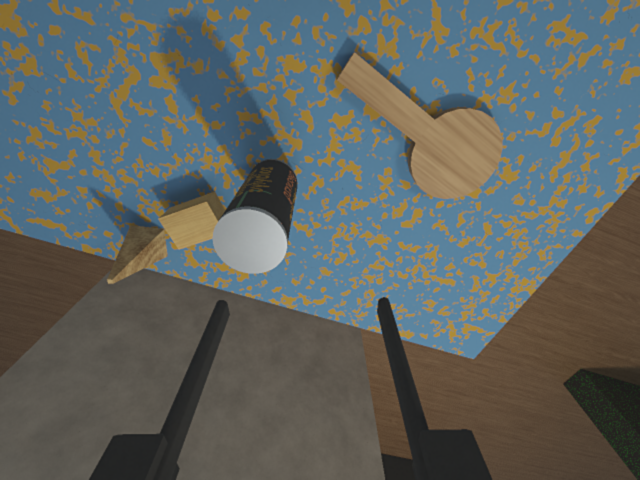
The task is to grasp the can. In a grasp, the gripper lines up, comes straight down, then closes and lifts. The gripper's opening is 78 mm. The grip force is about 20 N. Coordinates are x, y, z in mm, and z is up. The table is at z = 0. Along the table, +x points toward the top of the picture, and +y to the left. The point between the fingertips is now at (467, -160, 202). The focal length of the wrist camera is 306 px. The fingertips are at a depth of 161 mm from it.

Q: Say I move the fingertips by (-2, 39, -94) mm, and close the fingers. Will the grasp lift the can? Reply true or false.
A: true

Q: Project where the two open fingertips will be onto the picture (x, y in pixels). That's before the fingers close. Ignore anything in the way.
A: (210, 229) and (308, 227)

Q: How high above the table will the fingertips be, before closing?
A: 107 mm

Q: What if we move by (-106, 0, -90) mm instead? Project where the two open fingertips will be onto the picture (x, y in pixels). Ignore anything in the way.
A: (269, 329) and (351, 328)

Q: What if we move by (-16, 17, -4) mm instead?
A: (204, 325) and (343, 323)

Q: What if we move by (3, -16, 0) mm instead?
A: (259, 303) and (408, 301)

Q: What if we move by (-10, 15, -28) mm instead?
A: (218, 290) and (343, 288)

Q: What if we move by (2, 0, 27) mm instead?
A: (212, 346) and (388, 343)

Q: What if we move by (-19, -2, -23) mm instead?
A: (246, 306) and (371, 304)

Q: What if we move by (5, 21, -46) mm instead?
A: (212, 254) and (333, 252)

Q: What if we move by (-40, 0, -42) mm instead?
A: (252, 311) and (362, 309)
